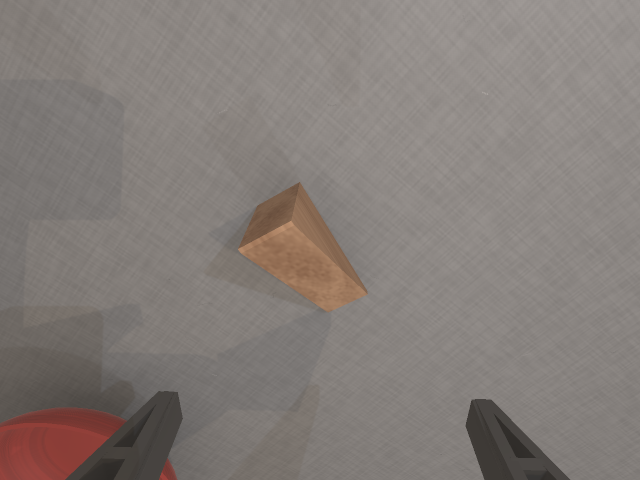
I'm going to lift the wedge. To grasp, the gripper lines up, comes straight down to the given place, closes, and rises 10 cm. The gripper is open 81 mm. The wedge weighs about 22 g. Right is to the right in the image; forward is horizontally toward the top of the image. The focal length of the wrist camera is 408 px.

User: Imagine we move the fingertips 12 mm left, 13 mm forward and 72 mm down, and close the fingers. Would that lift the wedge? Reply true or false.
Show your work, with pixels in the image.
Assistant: Open fingertips: (203, 248) and (393, 252)
Their height above the table: 20 mm
Way in: clear.
The fingers overlap it by 20 mm from their tips.
Width at the pads: 32 mm
Once gripped, the pads press on it about 5° from head-on.
Weight: about 22 g
Center of mass: (302, 249), 4 mm horizontally from the middle of where it's gripped
The pads can hold that.
Answer: true
